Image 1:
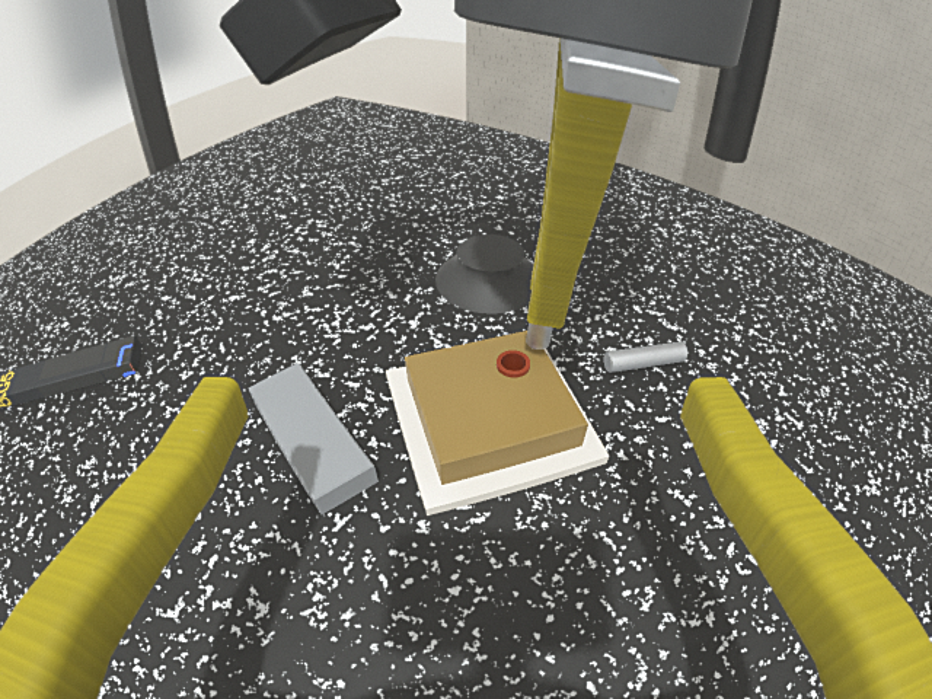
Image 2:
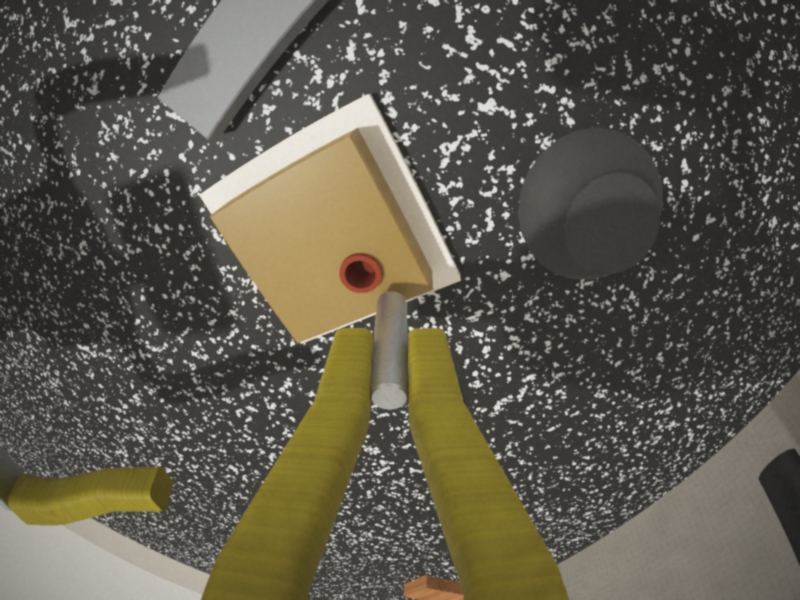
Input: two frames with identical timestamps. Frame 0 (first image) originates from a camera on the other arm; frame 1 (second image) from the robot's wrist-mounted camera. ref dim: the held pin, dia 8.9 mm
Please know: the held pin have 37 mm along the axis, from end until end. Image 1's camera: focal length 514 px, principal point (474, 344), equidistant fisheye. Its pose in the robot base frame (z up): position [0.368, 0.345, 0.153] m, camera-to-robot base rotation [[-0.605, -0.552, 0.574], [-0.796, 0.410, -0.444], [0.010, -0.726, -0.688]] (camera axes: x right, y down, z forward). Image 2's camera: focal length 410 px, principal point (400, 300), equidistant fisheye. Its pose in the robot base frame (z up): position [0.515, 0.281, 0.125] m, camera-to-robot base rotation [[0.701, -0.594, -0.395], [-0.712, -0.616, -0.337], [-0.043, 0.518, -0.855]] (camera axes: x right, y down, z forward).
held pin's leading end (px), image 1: (537, 342)
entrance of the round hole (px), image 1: (513, 361)
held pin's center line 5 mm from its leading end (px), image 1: (539, 332)
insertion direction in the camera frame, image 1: [-0.01, 0.73, 0.69]
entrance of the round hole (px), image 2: (360, 274)
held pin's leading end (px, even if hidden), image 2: (391, 302)
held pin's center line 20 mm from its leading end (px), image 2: (390, 347)
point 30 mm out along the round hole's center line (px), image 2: (343, 335)
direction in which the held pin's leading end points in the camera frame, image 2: [0.00, -0.57, 0.82]
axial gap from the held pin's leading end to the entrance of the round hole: 2.1 mm
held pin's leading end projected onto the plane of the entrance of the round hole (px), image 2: (392, 299)
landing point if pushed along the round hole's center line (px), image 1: (536, 346)
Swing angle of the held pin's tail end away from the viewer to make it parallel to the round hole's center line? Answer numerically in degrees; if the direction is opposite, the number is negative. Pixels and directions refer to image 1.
-2
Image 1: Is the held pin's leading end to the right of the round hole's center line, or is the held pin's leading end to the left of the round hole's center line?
right
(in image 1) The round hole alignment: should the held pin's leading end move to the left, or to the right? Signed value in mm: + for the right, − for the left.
-8.0
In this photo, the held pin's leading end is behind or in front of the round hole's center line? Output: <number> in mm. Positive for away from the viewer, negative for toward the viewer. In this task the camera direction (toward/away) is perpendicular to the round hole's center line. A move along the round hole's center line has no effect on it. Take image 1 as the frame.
9.4
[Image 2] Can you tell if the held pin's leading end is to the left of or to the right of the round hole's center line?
right
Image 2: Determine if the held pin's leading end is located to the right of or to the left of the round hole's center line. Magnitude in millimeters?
10.7 mm right
